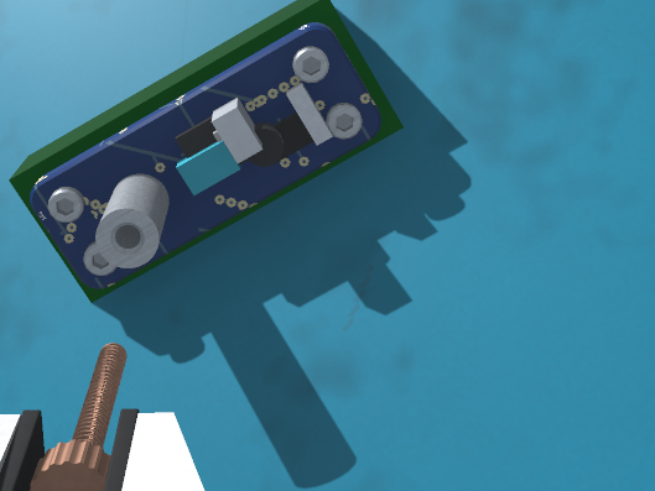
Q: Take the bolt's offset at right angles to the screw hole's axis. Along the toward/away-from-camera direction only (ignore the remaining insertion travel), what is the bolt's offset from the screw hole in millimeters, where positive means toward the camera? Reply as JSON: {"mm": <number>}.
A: {"mm": 1.1}

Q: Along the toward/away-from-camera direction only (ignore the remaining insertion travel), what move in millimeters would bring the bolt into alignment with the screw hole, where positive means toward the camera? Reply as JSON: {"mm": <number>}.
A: {"mm": -1.1}

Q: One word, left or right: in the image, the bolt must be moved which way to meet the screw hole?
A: left
